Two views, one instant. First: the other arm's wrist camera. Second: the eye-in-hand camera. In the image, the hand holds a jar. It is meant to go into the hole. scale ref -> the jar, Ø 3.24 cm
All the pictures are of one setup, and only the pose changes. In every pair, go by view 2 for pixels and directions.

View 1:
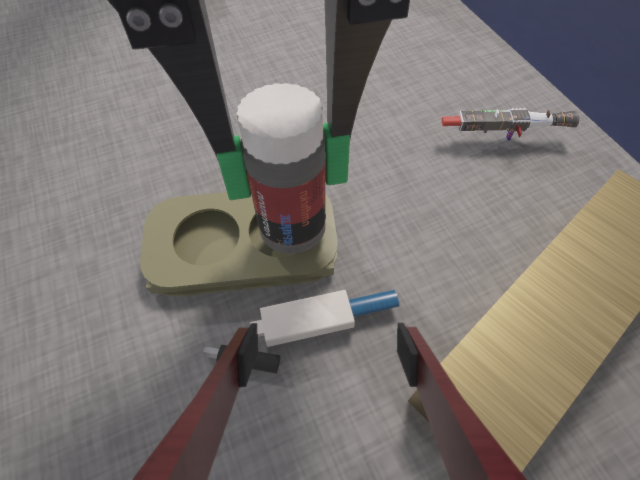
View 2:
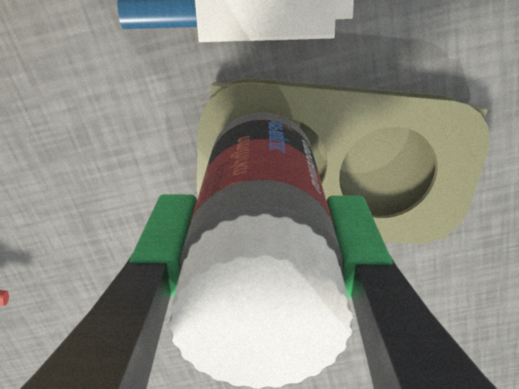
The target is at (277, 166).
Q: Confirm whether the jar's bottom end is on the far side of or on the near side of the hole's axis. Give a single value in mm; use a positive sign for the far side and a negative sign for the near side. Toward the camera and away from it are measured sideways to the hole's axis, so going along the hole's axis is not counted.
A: -4

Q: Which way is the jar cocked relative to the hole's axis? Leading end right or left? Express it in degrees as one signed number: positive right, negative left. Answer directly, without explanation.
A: 1

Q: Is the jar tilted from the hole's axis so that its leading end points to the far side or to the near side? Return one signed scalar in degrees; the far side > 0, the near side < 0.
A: -4

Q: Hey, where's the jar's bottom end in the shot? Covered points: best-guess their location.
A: (262, 159)

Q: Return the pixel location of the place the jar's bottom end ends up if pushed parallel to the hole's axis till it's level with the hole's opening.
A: (261, 155)

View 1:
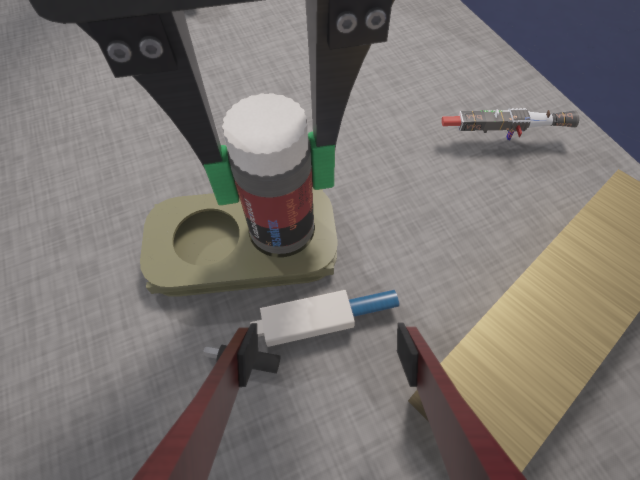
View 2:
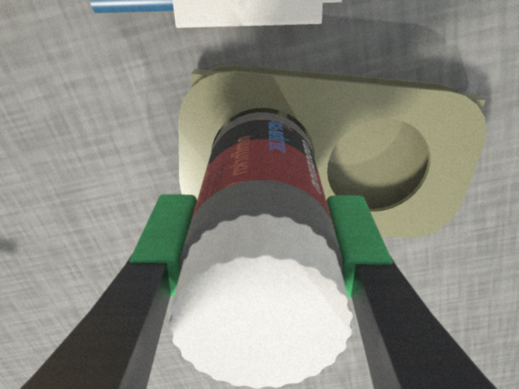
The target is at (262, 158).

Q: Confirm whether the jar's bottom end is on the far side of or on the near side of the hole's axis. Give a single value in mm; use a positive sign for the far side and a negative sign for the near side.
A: 0

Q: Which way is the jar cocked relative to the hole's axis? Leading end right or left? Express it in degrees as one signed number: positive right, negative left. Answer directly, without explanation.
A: 0

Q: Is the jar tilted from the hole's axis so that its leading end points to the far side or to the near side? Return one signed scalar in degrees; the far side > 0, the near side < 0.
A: 0

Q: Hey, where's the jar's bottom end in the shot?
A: (262, 159)

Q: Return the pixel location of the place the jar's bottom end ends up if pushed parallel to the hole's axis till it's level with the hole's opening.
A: (262, 159)

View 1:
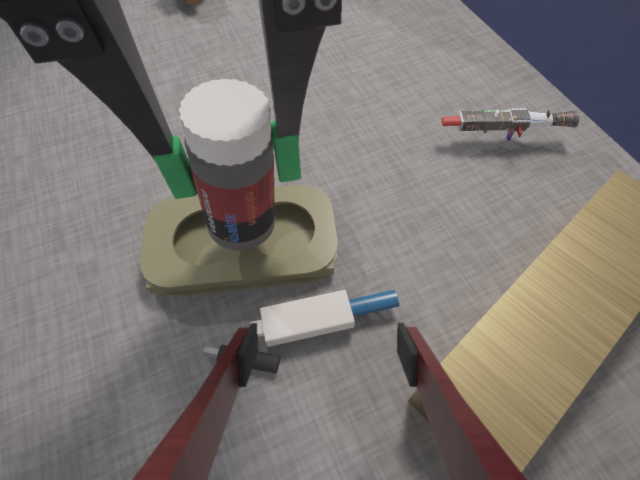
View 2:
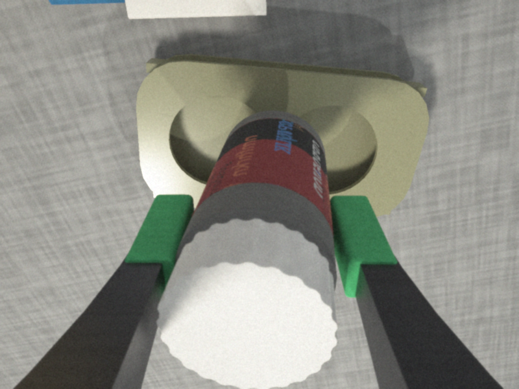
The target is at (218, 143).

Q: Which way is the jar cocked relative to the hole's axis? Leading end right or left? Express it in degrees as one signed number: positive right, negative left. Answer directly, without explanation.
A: 5

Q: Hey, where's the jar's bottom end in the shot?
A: (274, 157)

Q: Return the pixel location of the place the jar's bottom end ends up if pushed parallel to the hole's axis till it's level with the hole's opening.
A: (273, 145)

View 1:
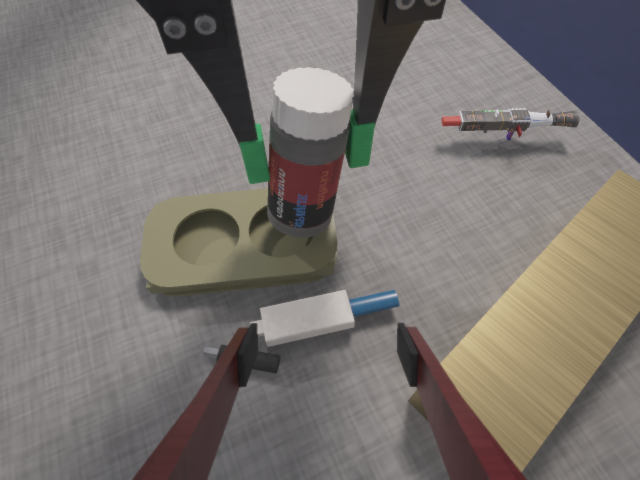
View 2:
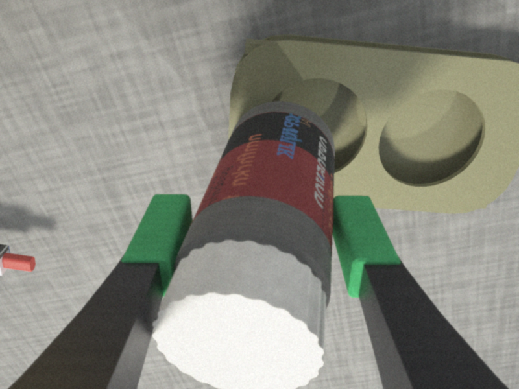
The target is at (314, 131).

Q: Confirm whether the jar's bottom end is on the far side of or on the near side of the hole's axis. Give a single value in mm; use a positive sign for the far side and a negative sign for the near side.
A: 2

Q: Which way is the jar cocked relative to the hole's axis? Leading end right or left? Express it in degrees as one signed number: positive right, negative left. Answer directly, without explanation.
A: 10

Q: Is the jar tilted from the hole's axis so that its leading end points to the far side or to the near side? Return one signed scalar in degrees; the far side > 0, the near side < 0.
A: -5

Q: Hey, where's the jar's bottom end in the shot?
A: (282, 146)

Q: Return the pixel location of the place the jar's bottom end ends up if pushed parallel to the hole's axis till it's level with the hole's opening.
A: (282, 143)
